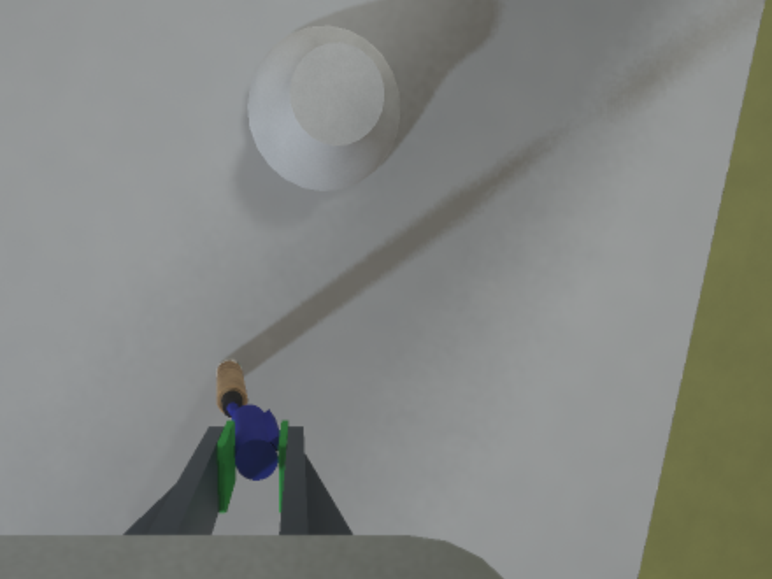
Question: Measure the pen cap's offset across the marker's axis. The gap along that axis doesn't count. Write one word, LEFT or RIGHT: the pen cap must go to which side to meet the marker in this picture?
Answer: LEFT
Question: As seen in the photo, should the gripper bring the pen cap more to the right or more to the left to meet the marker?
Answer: It should bring it more to the left.
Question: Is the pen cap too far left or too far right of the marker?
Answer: right
